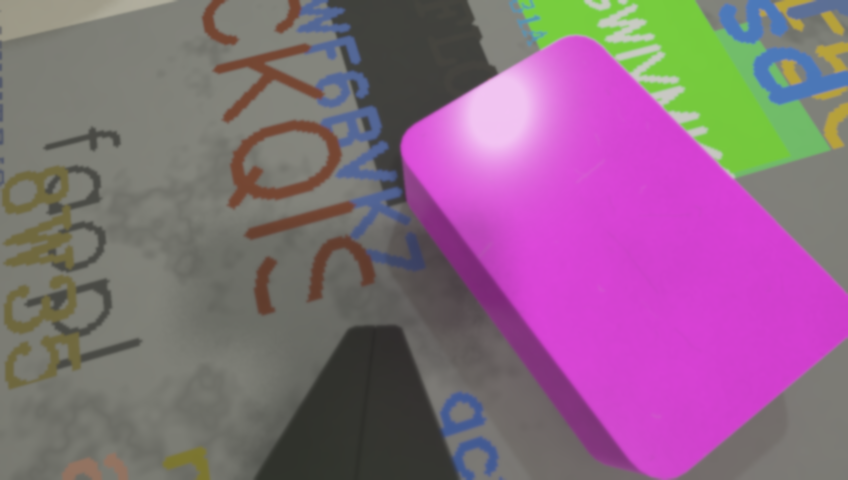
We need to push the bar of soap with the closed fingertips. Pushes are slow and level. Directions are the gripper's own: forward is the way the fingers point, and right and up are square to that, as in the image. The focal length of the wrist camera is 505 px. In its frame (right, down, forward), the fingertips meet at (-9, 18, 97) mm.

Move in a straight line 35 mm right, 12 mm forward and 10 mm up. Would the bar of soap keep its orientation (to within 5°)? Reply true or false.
true
